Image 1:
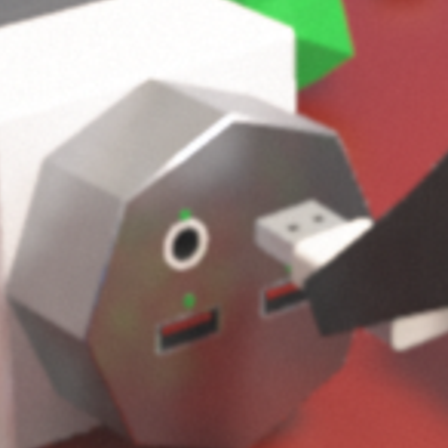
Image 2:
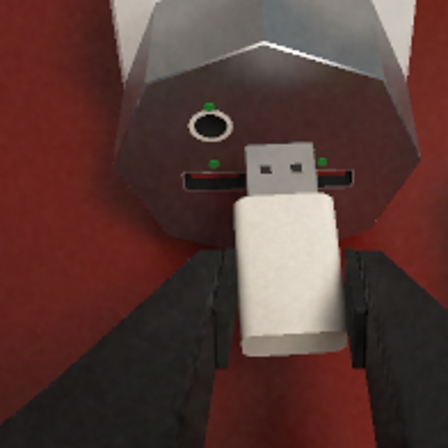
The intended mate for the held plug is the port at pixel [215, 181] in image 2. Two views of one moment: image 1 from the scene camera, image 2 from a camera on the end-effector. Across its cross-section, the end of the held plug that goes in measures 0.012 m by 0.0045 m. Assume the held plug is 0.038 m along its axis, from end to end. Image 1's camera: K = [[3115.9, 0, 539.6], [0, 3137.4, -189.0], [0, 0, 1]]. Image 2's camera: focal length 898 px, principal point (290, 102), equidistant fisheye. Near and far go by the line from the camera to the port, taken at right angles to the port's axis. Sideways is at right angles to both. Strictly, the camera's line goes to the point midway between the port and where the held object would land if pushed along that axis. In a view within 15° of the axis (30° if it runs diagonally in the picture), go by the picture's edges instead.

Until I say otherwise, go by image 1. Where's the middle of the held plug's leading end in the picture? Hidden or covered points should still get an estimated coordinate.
(283, 222)

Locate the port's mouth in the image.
(189, 329)

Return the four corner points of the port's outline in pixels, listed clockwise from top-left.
(158, 327), (218, 306), (220, 331), (159, 353)

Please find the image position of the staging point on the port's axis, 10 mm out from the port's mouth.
(223, 349)

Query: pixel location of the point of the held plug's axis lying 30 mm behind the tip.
(400, 295)

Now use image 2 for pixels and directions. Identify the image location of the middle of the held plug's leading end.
(279, 150)

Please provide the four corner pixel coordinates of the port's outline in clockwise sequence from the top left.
(184, 173), (245, 172), (246, 188), (186, 189)

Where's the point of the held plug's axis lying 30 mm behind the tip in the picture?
(290, 299)

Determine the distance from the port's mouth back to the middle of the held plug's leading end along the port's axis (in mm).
10.4 mm

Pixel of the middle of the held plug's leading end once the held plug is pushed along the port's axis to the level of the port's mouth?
(277, 110)

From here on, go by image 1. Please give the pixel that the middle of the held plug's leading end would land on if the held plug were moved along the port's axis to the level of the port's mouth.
(247, 203)

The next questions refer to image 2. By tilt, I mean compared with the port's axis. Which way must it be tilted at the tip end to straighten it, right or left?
right

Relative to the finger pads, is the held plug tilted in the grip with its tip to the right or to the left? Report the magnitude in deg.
Left, 4.0°

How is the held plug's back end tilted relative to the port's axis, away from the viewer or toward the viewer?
Away

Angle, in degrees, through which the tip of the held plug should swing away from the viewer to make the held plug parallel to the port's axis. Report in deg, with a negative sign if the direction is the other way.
6.4

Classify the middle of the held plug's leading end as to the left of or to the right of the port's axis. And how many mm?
Right, 12.0 mm

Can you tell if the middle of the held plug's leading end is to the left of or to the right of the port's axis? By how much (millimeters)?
Right, 12.0 mm

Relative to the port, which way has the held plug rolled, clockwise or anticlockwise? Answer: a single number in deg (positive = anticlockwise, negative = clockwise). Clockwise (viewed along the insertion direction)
0.0

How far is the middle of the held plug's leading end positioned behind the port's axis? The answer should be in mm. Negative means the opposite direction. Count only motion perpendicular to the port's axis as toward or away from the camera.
-19.5

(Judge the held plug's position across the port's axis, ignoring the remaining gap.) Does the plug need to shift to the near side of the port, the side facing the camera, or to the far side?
far
